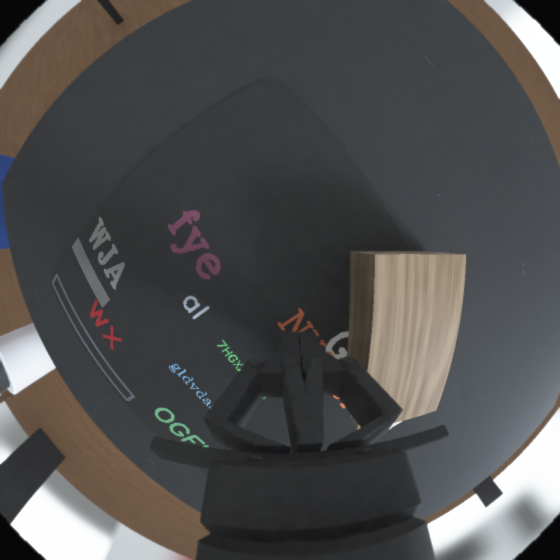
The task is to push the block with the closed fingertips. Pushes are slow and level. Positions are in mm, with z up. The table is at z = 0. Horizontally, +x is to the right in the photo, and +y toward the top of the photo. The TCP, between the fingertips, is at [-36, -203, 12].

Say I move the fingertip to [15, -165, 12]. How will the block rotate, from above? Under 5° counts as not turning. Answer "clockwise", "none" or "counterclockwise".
clockwise
